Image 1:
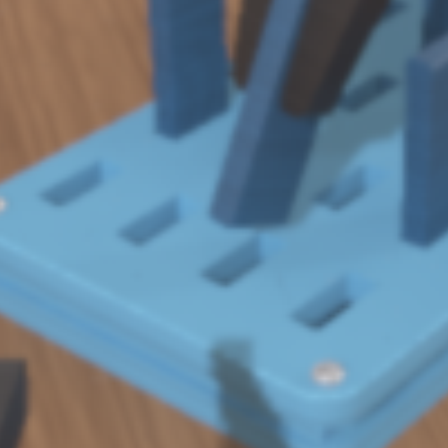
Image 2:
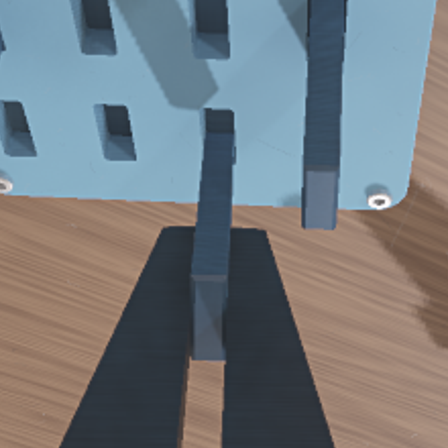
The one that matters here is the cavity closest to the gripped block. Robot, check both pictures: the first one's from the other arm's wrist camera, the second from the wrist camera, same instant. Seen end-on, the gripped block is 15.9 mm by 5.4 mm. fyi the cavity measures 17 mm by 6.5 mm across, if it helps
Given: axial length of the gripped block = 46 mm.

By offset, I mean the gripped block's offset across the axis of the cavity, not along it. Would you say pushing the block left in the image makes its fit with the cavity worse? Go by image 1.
No
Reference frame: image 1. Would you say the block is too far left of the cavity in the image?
No
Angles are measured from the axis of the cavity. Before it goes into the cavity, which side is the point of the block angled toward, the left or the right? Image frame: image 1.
It's angled toward the left.
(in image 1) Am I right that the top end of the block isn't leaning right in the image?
No
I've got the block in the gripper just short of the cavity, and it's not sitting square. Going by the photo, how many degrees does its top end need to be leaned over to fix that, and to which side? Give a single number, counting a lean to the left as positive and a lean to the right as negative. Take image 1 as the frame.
18°
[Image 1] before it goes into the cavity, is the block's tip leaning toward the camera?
yes
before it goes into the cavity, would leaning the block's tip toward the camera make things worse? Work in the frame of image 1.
yes
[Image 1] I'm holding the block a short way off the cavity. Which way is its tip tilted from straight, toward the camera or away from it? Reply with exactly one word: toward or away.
toward
